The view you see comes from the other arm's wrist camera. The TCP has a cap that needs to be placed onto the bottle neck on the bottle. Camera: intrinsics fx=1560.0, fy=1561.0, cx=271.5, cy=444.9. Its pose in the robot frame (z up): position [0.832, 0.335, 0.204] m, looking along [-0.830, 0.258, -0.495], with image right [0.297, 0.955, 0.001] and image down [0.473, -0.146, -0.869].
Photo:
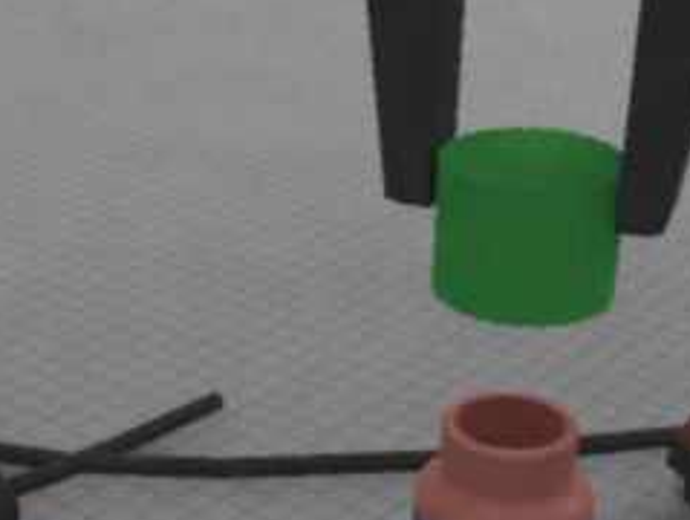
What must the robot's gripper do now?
It's lined up and straight, so guide it straight on.

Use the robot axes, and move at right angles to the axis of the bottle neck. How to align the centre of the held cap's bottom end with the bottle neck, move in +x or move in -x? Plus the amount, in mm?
0.0 mm

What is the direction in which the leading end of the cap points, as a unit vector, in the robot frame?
[0.00, 0.00, -1.00]

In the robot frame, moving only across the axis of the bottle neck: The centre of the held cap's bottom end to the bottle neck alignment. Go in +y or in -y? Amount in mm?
0.0 mm

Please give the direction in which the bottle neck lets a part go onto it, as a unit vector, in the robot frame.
[0.00, 0.00, -1.00]

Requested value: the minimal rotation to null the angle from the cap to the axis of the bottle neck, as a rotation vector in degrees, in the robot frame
[0, 0, 0]
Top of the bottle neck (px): (510, 422)
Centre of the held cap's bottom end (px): (522, 289)
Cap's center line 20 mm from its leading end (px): (531, 177)
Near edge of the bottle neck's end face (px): (507, 454)
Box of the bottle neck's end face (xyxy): [444, 392, 576, 454]
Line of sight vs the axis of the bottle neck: 61.6°
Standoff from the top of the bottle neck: 25.9 mm
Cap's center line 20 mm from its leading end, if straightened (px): (531, 177)
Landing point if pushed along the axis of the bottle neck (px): (510, 422)
